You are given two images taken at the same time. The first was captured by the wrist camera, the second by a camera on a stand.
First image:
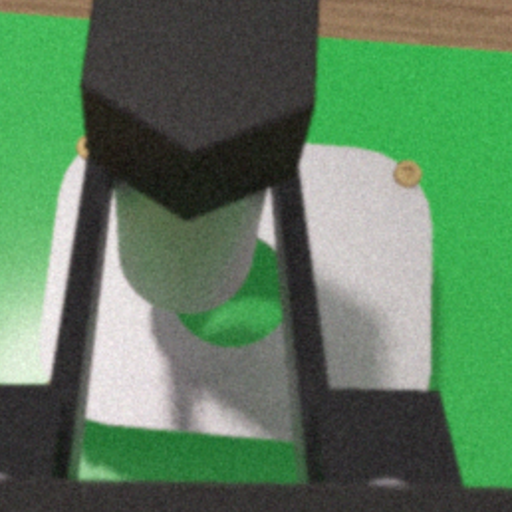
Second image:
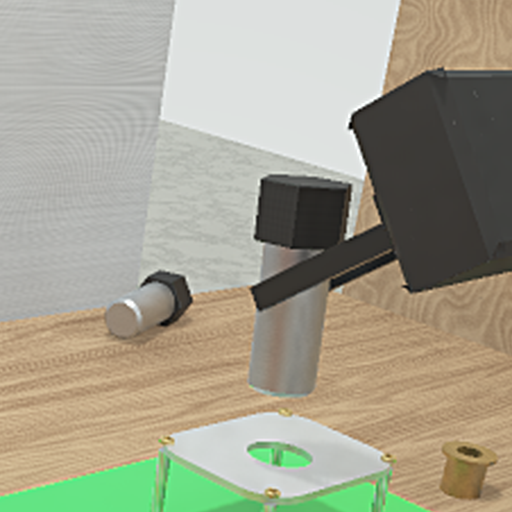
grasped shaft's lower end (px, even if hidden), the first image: (184, 253)
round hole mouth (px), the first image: (230, 287)
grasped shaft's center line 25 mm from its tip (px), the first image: (189, 198)
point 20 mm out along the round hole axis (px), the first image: (234, 260)
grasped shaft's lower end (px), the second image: (280, 390)
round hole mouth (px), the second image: (279, 454)
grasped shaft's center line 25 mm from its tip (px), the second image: (289, 323)
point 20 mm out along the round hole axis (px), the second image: (289, 405)
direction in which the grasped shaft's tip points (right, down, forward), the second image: [-0.09, 0.93, 0.37]
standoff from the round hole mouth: 28.3 mm
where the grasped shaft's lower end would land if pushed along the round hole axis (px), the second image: (267, 460)
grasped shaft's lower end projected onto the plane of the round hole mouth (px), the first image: (184, 292)
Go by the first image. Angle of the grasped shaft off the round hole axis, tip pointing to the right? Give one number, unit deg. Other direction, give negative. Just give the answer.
-1.5
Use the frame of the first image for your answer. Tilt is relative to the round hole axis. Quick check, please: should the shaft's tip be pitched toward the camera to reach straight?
No
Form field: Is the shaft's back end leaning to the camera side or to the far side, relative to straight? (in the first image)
The back end leans 5.1° to the far side.
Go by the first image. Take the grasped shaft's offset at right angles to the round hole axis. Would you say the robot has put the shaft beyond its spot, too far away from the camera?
No
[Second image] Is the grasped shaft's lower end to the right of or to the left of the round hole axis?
left
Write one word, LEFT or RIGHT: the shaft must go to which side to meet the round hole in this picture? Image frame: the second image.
RIGHT
